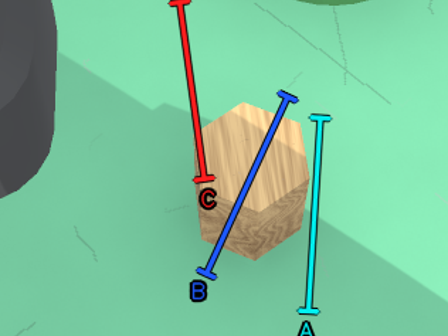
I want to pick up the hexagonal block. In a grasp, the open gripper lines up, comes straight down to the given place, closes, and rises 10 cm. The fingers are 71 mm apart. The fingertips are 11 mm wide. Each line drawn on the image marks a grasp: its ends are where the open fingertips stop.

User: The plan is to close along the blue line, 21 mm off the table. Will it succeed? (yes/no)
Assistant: yes
